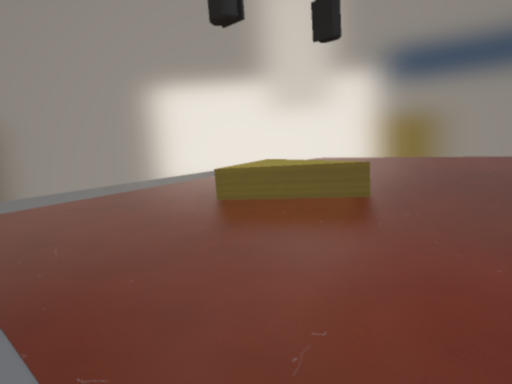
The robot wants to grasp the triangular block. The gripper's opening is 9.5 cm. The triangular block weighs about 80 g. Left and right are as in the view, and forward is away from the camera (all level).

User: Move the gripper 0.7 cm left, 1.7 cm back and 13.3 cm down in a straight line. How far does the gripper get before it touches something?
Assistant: About 12.1 cm
